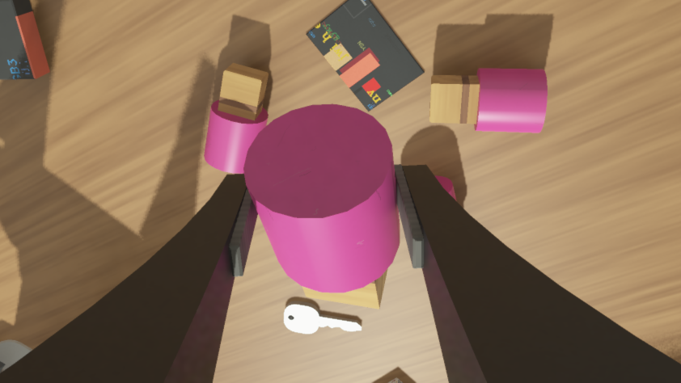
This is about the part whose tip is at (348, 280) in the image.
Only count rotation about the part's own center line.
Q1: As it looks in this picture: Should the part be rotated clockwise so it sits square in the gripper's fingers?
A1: no
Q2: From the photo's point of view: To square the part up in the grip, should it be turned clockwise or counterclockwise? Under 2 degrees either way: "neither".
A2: counterclockwise
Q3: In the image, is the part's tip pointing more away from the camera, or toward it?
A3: away
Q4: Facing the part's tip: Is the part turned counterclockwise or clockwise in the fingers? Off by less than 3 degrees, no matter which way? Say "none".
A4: counterclockwise
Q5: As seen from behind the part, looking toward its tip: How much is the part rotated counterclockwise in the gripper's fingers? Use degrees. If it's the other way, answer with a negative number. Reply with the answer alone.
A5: -16
